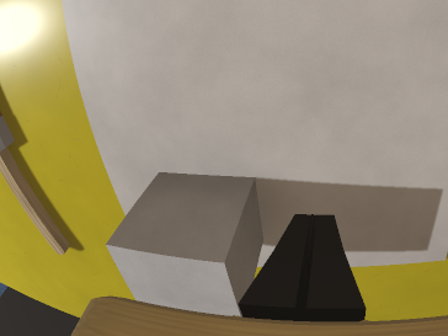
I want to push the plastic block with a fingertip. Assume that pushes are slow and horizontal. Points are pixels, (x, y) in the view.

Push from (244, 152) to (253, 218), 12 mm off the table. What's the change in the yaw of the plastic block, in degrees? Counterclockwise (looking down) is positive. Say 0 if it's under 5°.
-17
